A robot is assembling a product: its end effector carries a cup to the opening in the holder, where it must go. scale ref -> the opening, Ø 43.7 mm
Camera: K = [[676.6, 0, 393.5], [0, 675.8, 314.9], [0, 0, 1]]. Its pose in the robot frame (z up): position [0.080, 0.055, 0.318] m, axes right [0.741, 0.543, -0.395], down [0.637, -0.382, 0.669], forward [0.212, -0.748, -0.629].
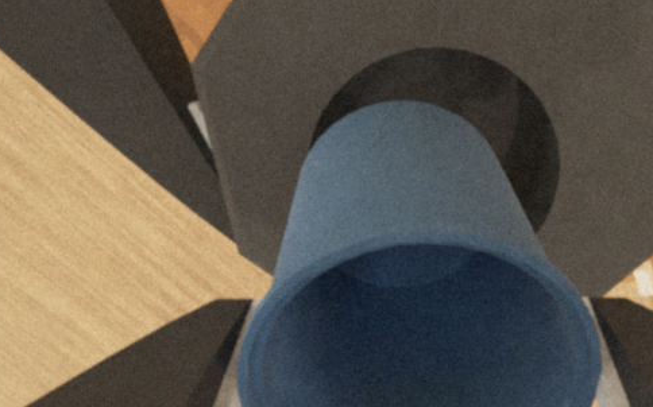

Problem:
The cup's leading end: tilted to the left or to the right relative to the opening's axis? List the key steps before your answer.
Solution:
Leading end at [400, 203]
30 mm back along its center line: [411, 301]
If it were straight, that would be at [395, 296]
The difference has a component of 15.0 px to the right
At about 7.29 px/mm, that's 15.0 / 7.29 = 2.1 mm
Its tail end leans asin(2.1 / 30) = 4° that way, so its leading end points to the left
Answer: left
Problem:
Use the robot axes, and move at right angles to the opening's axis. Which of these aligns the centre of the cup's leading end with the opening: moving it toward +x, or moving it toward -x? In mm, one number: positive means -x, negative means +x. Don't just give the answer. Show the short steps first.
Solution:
Move to the right ≈ 5.5 mm, along [0.74, 0.56, -0.37]
Move further from the camera ≈ -3.4 mm, along [0.66, -0.73, 0.20]
x: 5.5 × 0.74 + -3.4 × 0.66 = 1.8 mm
Answer: -1.8
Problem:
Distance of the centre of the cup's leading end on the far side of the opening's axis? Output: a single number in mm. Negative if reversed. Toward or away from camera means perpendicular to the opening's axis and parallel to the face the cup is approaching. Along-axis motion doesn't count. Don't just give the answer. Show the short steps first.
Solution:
Leading end at [400, 203], opening at [432, 178]
Gap along the axis ≈ 2.6 mm
Pushed straight in, it lands at [401, 196]
Its miss has a component of 18.0 px further from the camera
Scale that way ≈ 5.32 px/mm
Offset = 18.0 / 5.32 = 3.4 mm
Answer: 3.4
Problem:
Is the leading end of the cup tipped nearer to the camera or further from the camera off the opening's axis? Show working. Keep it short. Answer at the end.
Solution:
Leading end at [400, 203]
30 mm back along its center line: [411, 301]
If it were straight, that would be at [395, 296]
The difference has a component of 6.0 px further from the camera
At about 6.12 px/mm, that's 6.0 / 6.12 = 1.0 mm
Its tail end leans asin(1.0 / 30) = 2° that way, so its leading end points nearer to the camera
Answer: nearer
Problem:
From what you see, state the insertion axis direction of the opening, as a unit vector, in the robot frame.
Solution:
[-0.16, -0.39, -0.91]
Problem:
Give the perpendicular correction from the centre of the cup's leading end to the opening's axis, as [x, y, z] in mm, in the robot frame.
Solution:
[1.8, 5.6, -2.7]
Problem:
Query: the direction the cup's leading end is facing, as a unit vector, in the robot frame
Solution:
[-0.23, -0.40, -0.89]
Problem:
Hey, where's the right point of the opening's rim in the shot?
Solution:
[558, 178]
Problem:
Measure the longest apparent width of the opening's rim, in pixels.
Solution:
253 px
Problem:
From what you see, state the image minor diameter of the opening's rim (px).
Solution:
237 px
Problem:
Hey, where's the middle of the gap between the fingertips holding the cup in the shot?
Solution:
[419, 308]
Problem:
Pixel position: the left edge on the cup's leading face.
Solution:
[297, 206]
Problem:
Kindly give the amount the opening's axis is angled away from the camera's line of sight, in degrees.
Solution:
23°
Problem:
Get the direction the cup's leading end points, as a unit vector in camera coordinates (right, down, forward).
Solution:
[-0.04, -0.59, 0.81]
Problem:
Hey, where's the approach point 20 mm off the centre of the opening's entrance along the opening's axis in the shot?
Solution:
[434, 231]
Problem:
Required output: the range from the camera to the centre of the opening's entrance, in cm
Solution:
12.0 cm
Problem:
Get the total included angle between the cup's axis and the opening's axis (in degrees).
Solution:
4°
